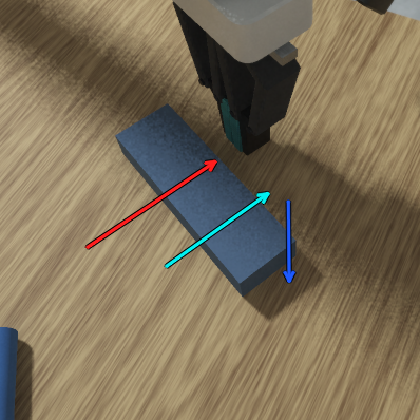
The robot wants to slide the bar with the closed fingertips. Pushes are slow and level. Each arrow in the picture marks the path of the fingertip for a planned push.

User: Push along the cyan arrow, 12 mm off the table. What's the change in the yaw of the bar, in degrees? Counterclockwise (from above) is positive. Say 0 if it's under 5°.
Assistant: 47
